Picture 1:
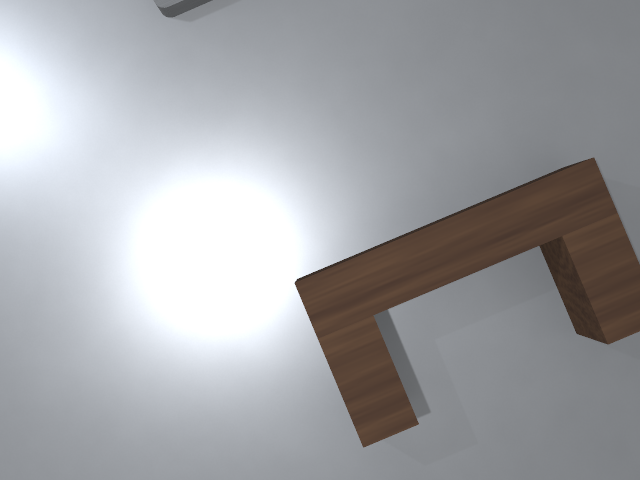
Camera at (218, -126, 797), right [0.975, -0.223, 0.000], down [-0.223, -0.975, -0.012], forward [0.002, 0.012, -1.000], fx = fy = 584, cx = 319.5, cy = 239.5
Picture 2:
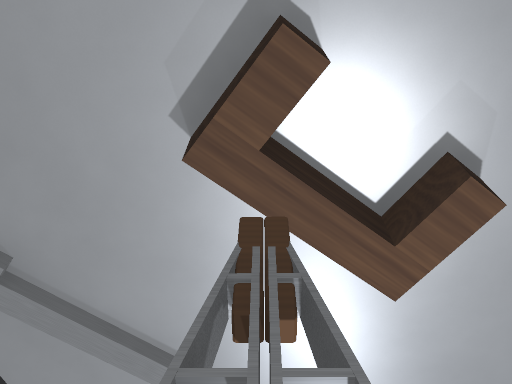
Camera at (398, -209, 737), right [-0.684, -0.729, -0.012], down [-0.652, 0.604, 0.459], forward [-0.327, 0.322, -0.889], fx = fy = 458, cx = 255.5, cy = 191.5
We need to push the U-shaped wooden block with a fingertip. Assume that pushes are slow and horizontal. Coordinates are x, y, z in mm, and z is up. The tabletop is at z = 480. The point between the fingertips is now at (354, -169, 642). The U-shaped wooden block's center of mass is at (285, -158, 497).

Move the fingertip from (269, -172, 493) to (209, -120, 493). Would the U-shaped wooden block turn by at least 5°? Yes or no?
Yes
